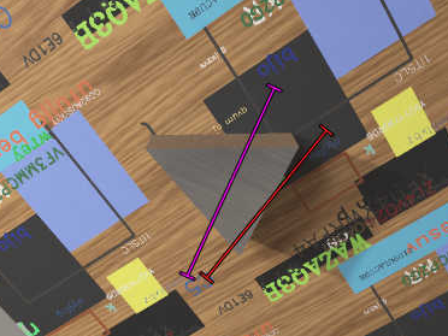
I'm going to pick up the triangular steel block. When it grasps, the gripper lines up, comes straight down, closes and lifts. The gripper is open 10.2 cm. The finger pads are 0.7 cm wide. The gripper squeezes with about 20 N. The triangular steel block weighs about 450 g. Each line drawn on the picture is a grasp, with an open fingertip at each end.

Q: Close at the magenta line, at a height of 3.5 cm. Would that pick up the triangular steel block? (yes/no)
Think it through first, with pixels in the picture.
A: Open fingertips: [187, 276] and [274, 87]
Way in: clear.
Between the pads: nothing. They close 0.7 cm short of it.
Answer: no
